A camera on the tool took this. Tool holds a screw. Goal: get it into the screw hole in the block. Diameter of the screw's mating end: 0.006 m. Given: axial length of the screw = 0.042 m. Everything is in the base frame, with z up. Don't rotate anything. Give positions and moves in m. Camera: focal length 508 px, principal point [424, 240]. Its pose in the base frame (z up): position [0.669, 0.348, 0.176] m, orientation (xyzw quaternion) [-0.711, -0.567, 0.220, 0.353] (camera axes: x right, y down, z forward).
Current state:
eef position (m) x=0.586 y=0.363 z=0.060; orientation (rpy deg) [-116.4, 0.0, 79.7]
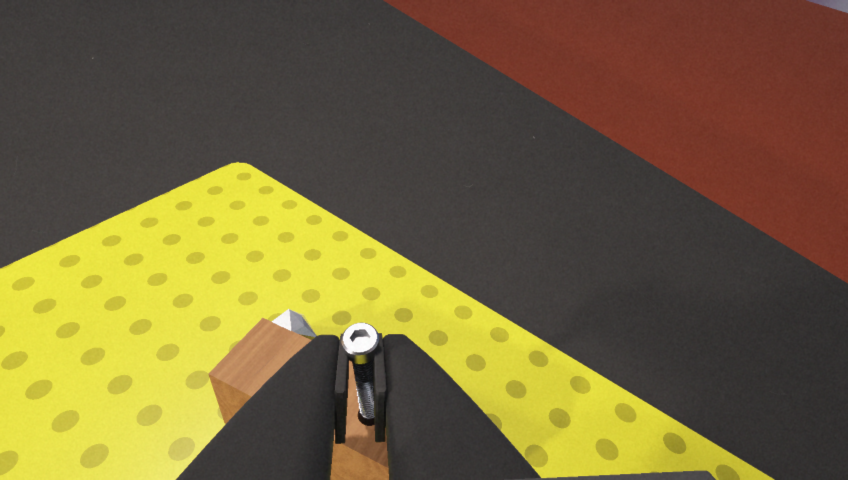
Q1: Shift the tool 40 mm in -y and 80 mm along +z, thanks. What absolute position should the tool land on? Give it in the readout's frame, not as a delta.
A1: x=0.586 y=0.323 z=0.140
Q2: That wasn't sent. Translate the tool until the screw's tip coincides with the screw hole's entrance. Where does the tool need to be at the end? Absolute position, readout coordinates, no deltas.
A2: x=0.587 y=0.363 z=0.059
